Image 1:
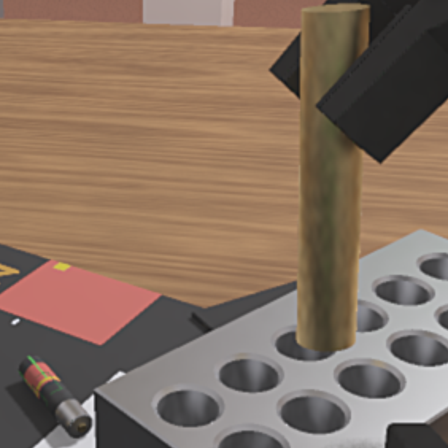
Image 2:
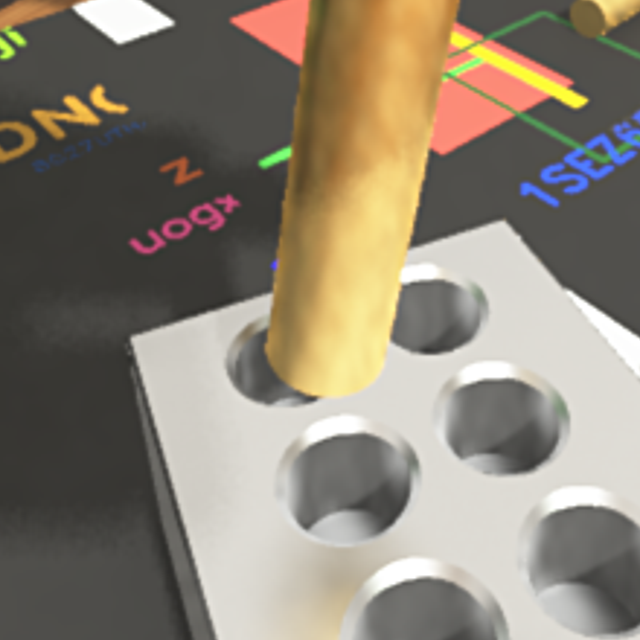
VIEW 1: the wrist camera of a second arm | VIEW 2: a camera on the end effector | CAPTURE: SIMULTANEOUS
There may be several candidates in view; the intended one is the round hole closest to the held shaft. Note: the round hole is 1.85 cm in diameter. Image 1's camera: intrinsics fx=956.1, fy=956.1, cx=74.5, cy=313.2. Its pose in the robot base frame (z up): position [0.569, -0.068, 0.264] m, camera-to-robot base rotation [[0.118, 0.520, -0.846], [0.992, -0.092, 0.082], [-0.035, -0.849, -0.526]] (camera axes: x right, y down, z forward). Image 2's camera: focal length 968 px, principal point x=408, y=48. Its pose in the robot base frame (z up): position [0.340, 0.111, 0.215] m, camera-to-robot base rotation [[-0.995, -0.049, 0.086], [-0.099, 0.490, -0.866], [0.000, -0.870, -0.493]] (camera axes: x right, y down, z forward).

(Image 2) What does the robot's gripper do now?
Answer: Swing the held shaft's top 9° left, pivoting on its bottom. Shift the held shaft 2 mm right. Then slide it straight in.
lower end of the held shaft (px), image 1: x=325, y=339
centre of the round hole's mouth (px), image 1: x=313, y=411
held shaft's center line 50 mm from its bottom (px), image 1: x=330, y=160
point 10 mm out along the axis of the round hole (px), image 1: x=316, y=383
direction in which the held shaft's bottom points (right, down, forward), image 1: [0.08, 0.92, 0.39]
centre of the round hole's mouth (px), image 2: x=348, y=477
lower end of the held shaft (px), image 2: x=326, y=349
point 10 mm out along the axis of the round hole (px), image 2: x=345, y=431
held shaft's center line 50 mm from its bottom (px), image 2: x=381, y=16
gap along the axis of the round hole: 26 mm
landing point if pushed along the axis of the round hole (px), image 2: x=333, y=478
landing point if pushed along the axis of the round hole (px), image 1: x=316, y=415
